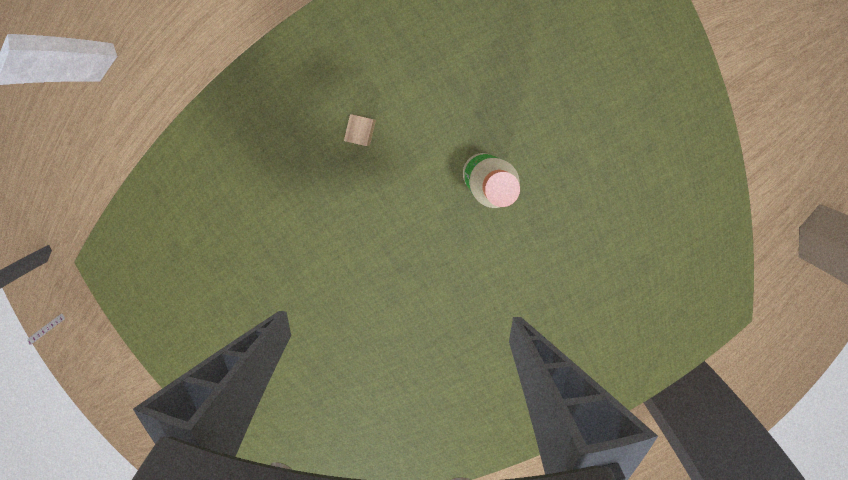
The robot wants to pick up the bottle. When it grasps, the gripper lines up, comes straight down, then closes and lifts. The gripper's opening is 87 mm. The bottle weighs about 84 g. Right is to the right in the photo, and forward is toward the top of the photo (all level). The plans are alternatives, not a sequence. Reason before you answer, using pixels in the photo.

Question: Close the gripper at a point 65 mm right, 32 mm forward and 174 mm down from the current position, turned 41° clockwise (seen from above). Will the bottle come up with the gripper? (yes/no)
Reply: Open fingertips: [452, 143] and [525, 211]
Their height above the table: 70 mm
Way in: clear.
The fingers overlap it by 25 mm from their tips.
Width at the pads: 38 mm
Once gripped, the pads press on it about 30° from head-on.
Weight: about 84 g
Center of mass: [490, 179], 0 mm horizontally from the middle of where it's gripped
The pads can hold that.
Answer: yes

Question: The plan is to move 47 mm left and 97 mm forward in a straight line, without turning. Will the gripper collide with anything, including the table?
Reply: Path of the gripper's tip: [397, 330] to [252, 67]
Height above the table: 244 mm to 244 mm
Nothing is in the way.
Answer: No

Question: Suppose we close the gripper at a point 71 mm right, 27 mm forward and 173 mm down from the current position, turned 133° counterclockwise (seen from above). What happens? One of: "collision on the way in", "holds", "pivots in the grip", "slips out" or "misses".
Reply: Open fingertips: [464, 145] and [527, 221]
Their height above the table: 72 mm
Way in: clear.
The fingers overlap it by 24 mm from their tips.
Width at the pads: 36 mm
Once gripped, the pads press on it about 30° from head-on.
Weight: about 84 g
Center of mass: [490, 179], 1 mm horizontally from the middle of where it's gripped
The pads can hold that.
Answer: holds

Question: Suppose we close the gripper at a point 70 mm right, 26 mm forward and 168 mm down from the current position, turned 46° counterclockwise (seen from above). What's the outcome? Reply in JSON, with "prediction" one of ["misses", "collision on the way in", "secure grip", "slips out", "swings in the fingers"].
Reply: Open fingertips: [460, 220] and [534, 150]
Their height above the table: 76 mm
Way in: clear.
The fingers overlap it by 19 mm from their tips.
Width at the pads: 31 mm
Once gripped, the pads press on it about 30° from head-on.
Weight: about 84 g
Center of mass: [490, 179], 0 mm horizontally from the middle of where it's gripped
The pads can hold that.
Answer: {"prediction": "secure grip"}

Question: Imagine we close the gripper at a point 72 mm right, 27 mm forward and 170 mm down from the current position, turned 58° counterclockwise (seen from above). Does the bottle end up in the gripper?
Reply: Open fingertips: [469, 226] and [527, 142]
Their height above the table: 74 mm
Way in: clear.
The fingers overlap it by 21 mm from their tips.
Width at the pads: 33 mm
Once gripped, the pads press on it about 30° from head-on.
Weight: about 84 g
Center of mass: [490, 179], 1 mm horizontally from the middle of where it's gripped
The pads can hold that.
Answer: Yes.

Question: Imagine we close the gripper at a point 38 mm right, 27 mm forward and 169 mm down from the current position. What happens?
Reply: Open fingertips: [406, 183] and [509, 185]
Their height above the table: 75 mm
Way in: a finger hits the bottle at [517, 197].
Answer: A finger hits the bottle on the way in.
